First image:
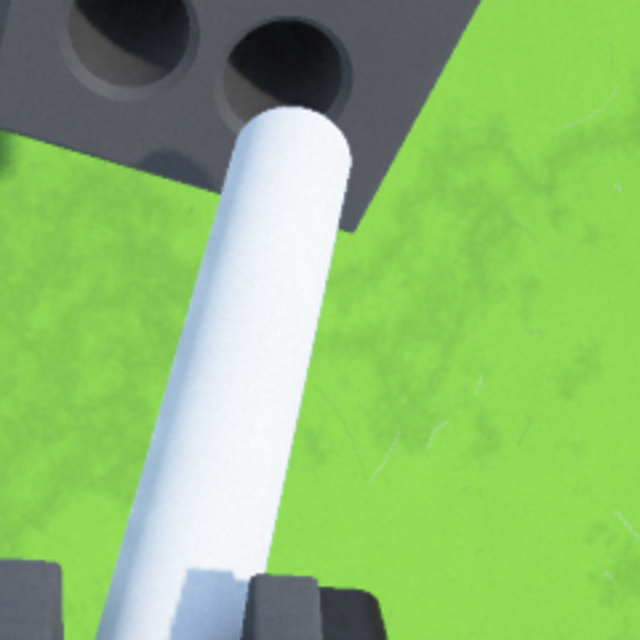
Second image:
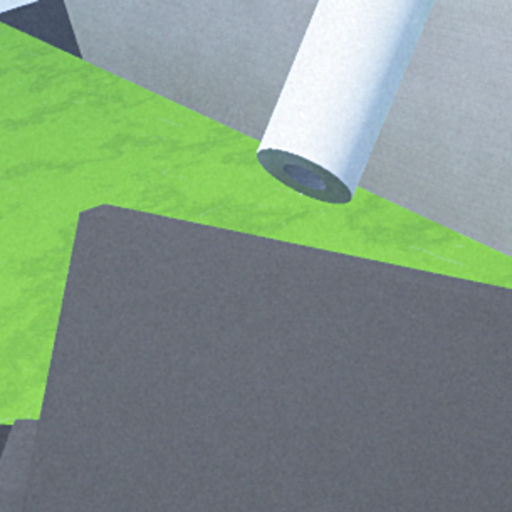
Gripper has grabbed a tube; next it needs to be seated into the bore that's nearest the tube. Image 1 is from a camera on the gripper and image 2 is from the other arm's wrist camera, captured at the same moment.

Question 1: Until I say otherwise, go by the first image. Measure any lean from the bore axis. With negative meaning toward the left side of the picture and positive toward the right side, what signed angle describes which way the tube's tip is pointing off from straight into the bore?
+10°
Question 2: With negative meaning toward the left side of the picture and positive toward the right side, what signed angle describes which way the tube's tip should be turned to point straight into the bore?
-10°
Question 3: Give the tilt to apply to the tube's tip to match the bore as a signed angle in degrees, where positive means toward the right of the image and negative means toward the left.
-10°
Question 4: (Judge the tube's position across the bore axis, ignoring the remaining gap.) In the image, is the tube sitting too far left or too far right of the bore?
Right
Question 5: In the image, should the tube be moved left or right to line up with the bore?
Left
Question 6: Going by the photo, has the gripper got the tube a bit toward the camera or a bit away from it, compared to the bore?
A bit away from the camera, 1 mm.
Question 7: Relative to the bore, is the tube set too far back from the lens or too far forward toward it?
Too far back from the lens, 1 mm.
